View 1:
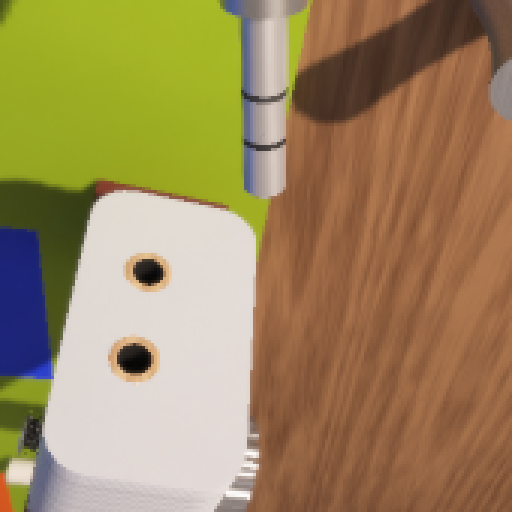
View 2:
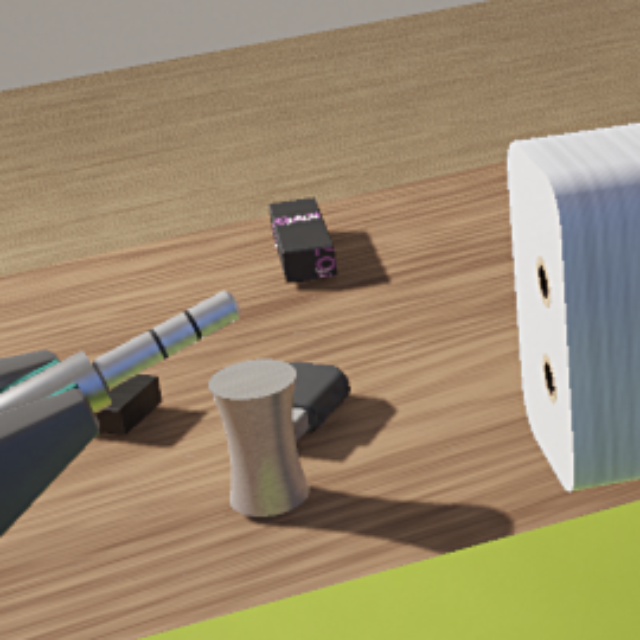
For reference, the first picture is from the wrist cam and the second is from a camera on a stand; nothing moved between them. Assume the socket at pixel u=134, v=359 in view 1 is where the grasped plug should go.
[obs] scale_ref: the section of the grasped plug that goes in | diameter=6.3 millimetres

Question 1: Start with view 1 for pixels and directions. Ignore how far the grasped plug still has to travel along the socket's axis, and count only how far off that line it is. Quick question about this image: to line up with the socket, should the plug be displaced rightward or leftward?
It should be displaced leftward.
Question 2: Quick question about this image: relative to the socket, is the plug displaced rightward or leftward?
It's displaced rightward.
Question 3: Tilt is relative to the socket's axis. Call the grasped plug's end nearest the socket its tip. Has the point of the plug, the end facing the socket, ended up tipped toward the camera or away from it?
Toward the camera
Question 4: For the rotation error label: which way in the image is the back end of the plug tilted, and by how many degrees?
Left, 19.2°
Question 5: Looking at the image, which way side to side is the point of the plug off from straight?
Right
